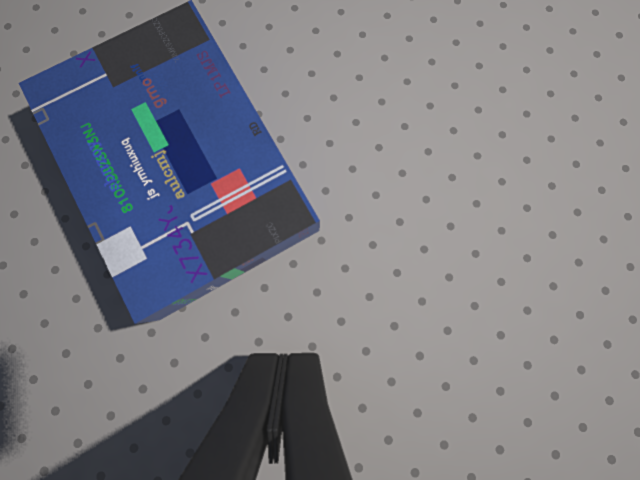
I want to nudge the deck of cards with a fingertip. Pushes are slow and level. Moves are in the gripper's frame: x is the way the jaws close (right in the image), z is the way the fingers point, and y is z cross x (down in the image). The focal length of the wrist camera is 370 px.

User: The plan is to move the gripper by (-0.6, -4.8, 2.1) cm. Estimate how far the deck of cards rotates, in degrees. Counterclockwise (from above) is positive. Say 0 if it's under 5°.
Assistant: 14

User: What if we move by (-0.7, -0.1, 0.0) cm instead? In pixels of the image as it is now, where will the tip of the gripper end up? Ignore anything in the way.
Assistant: (260, 363)
